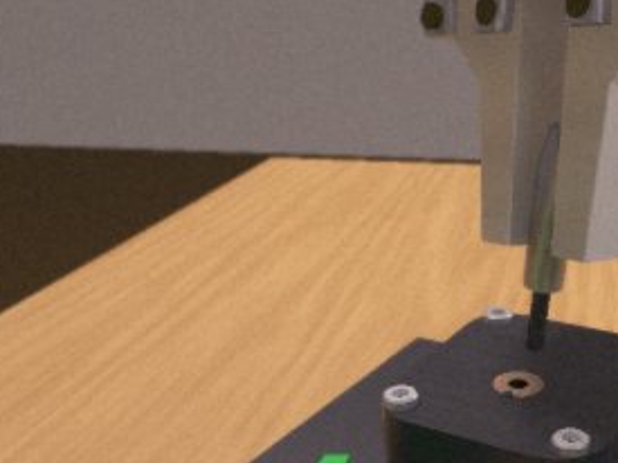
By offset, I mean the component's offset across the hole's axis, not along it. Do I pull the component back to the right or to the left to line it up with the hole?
left
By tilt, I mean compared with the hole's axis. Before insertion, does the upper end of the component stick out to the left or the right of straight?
right
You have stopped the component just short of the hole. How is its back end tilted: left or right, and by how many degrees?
Right, 5°
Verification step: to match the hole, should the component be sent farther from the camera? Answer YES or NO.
NO
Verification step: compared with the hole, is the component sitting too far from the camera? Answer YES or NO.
YES
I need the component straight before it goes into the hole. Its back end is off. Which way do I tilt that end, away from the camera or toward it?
Away from the camera.
